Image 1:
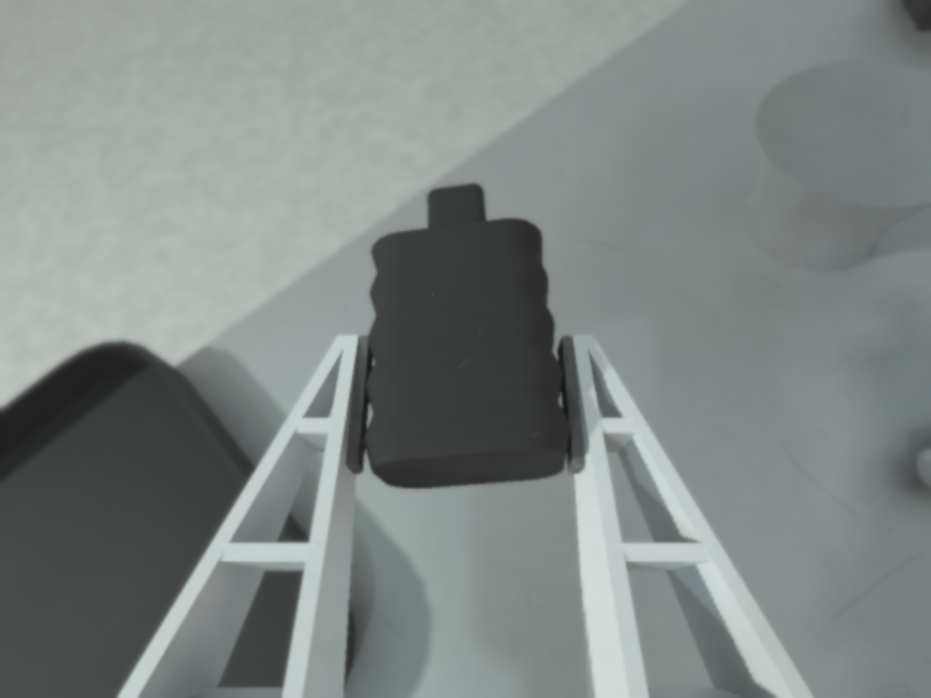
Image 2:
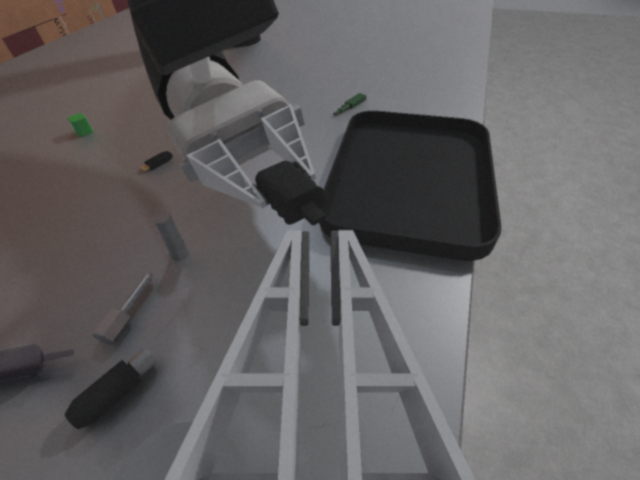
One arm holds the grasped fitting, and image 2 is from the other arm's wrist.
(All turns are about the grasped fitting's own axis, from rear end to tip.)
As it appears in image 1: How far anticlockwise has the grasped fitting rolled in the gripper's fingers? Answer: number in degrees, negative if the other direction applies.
7
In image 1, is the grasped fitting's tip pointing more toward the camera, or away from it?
Away
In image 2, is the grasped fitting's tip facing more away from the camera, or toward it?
Toward
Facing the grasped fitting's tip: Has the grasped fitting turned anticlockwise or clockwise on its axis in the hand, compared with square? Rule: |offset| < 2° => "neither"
Clockwise
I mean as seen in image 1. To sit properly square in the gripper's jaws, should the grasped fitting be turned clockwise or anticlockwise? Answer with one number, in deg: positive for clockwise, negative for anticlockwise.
7
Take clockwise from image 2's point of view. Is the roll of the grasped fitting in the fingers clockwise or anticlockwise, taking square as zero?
Clockwise
